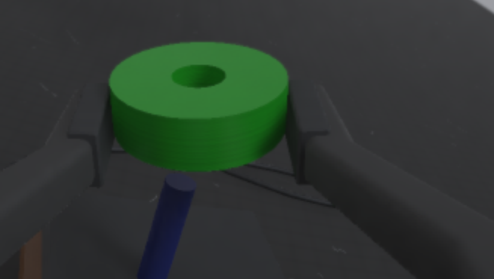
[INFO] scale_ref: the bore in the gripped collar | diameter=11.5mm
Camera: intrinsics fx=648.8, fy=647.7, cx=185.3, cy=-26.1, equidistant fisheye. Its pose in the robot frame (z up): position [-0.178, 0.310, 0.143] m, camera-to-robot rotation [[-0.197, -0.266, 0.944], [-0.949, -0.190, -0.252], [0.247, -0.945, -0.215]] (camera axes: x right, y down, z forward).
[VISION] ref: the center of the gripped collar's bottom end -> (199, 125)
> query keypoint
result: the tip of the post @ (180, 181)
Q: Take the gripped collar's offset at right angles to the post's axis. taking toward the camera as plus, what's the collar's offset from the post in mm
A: +9 mm

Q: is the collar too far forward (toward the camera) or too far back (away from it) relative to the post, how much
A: too far forward, 9 mm

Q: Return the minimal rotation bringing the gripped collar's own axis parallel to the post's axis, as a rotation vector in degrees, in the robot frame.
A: [16, 0, 0]

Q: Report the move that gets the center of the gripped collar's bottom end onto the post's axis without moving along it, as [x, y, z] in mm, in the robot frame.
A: [8.2, -2.5, 0.0]

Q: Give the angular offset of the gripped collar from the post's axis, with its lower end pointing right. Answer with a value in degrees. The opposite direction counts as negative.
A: +15

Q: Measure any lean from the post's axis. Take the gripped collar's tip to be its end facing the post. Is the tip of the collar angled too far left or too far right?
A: Too far right

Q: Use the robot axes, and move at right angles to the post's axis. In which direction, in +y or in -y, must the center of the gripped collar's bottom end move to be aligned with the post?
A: -y

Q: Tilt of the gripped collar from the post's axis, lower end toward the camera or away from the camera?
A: Away

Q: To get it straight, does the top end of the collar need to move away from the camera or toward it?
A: Away

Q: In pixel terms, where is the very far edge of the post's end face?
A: (183, 174)

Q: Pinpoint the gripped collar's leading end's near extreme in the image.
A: (188, 172)

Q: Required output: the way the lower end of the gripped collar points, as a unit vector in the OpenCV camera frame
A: [0.03, 0.96, 0.28]

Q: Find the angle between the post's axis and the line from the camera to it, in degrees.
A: 60°

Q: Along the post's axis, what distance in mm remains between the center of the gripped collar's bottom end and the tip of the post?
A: 20 mm

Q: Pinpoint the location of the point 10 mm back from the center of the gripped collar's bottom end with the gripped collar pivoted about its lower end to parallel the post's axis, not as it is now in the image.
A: (211, 84)

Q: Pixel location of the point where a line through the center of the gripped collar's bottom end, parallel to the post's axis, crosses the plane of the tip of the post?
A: (177, 200)
